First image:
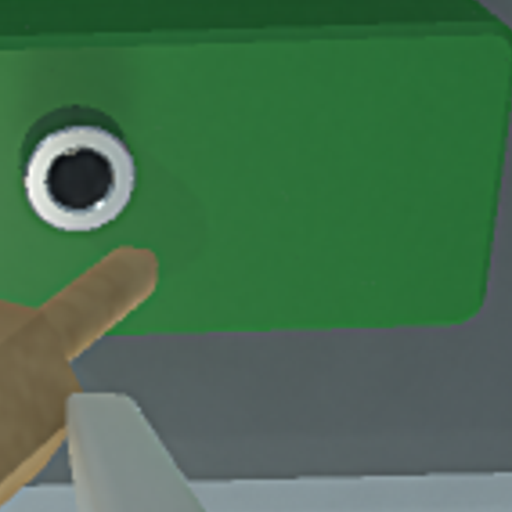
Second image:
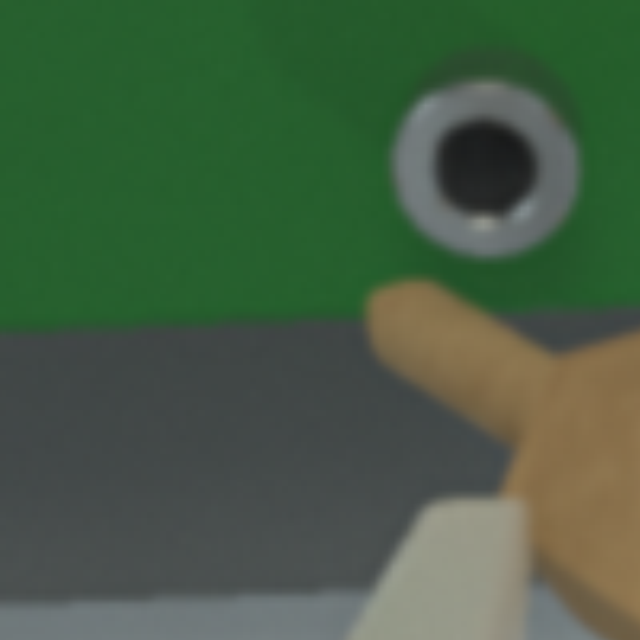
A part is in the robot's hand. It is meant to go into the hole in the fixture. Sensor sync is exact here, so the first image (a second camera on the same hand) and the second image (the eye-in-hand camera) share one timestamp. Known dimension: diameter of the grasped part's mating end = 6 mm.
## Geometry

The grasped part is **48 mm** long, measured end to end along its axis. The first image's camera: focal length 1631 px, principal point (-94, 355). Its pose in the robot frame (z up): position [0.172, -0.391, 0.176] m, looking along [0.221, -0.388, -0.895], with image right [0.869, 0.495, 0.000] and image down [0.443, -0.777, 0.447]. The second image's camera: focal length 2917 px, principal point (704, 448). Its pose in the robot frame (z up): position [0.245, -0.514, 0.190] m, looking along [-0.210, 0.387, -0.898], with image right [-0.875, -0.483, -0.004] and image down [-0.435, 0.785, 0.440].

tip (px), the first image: (145, 261)
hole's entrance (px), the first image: (80, 180)
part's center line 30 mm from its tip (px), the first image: (1, 377)
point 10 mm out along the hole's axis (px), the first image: (88, 211)
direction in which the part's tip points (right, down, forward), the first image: [0.55, -0.40, 0.73]
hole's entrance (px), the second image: (484, 171)
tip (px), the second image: (386, 308)
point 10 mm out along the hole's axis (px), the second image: (474, 223)
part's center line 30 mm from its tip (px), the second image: (632, 465)
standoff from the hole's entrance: 24.6 mm
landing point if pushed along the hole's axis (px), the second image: (420, 173)
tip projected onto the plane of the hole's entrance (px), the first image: (118, 180)

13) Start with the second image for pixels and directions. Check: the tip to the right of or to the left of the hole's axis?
left

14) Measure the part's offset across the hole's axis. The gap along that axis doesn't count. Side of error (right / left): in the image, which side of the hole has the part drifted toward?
Left

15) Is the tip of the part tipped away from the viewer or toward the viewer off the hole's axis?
away

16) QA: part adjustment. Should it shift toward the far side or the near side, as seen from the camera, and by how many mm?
Near side, 1.2 mm

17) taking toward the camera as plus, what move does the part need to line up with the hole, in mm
+1.2 mm

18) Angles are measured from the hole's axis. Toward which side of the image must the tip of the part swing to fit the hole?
Right

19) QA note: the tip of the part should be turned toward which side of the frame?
Right
